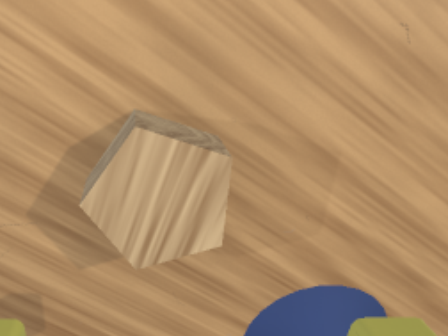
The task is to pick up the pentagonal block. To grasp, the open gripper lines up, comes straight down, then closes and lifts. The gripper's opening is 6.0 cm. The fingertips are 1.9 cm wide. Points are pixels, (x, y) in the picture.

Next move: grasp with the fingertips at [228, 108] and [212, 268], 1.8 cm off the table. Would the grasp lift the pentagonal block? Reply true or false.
true
